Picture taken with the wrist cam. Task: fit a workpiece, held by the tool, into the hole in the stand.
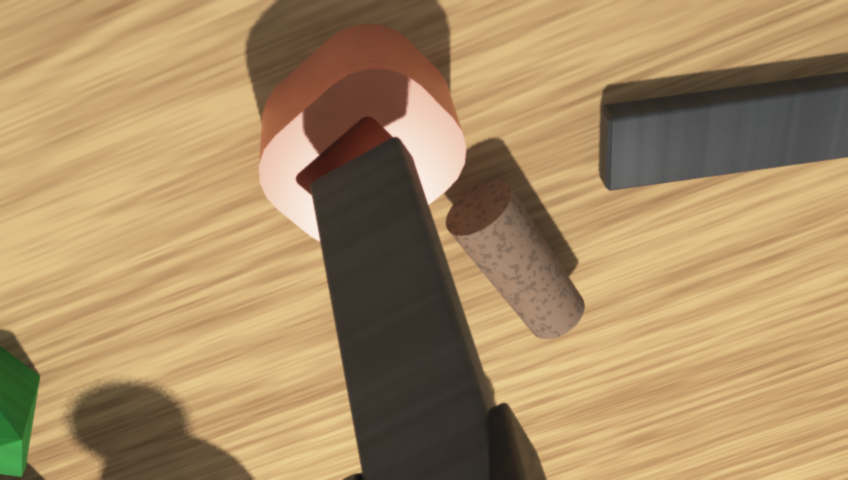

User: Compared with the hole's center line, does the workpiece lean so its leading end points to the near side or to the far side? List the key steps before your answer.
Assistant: If it were straight, the workpiece would be seen about 30° from end-on
It's seen about 37° from end-on
Its rear end leans 37 - 30 = 7° to the far side, so its leading end points to the near side
Final answer: Near side

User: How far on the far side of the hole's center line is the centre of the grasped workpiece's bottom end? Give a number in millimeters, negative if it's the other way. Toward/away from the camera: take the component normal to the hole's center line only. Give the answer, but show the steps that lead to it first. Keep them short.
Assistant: Leading end at (361, 169), hole at (344, 160)
Gap along the axis ≈ 7.5 mm
Pushed straight in, it lands at (358, 149)
Its miss has a component of 9.5 px to the near side
Scale that way ≈ 4.78 px/mm
Offset = 9.5 / 4.78 = 2.0 mm
Final answer: -2.0

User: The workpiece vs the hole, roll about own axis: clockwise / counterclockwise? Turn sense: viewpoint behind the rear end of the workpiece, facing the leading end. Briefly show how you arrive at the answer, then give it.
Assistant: Across its leading end, its midline runs from (321, 192) to (401, 147)
Matched to the hole, that would run from (327, 198) to (395, 140)
So it's rolled about 13° clockwise
Final answer: Clockwise

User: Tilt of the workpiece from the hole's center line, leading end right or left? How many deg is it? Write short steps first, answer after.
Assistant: Leading end at (361, 169)
50 mm back along its center line: (416, 386)
If it were straight, that would be at (382, 361)
The difference has a component of 31.5 px right
At about 7.48 px/mm, that's 31.5 / 7.48 = 4.2 mm
Its rear end leans asin(4.2 / 50) = 5° that way, so its leading end points left
Final answer: Left, 5°
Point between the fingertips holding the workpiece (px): (438, 461)
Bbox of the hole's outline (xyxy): [291, 112, 397, 204]
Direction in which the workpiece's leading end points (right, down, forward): [-0.20, -0.65, 0.73]
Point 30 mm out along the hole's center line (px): (352, 254)
